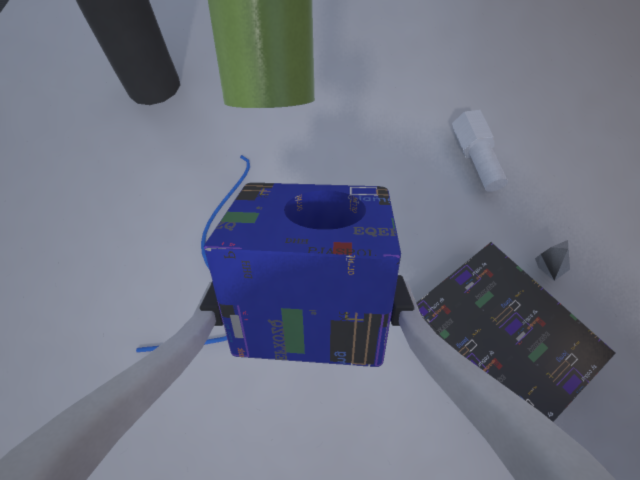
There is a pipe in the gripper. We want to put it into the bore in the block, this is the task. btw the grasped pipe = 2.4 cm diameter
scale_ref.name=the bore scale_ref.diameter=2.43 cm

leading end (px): [270, 100]
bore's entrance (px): [325, 208]
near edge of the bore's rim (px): [328, 229]
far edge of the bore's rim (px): [321, 190]
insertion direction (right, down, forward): [0.01, 0.83, 0.56]
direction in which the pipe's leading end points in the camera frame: [0.02, 0.86, 0.51]
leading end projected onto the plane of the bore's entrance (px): [278, 197]
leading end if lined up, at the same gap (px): [325, 106]
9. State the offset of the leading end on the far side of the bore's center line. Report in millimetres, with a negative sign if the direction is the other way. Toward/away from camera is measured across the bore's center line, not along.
8.3
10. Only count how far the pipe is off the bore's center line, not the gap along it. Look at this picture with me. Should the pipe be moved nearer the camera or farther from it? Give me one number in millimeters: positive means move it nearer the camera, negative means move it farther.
+8.3 mm
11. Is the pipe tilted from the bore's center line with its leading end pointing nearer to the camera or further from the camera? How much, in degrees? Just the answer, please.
3 deg nearer
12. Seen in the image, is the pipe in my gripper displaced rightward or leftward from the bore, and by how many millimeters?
Leftward, 14.1 mm
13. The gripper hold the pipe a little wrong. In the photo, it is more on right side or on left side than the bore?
Left side
